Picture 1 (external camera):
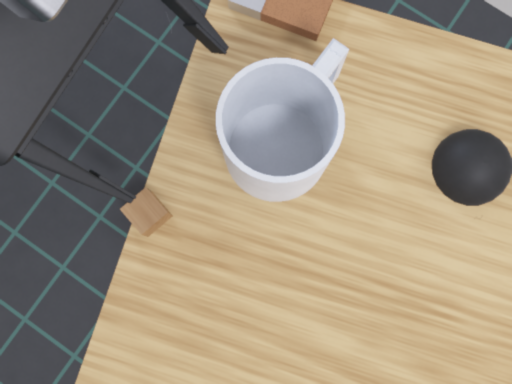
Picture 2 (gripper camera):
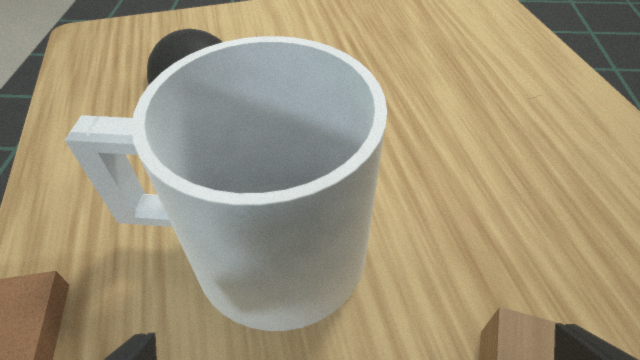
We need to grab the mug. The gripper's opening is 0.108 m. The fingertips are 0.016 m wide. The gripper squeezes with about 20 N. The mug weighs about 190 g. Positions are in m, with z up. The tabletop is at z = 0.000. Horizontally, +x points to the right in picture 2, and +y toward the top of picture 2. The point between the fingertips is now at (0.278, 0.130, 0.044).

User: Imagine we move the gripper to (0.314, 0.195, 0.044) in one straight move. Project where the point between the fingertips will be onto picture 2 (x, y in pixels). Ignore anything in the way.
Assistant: (445, 174)

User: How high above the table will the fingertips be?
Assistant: 0.044 m

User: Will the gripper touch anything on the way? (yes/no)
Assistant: yes
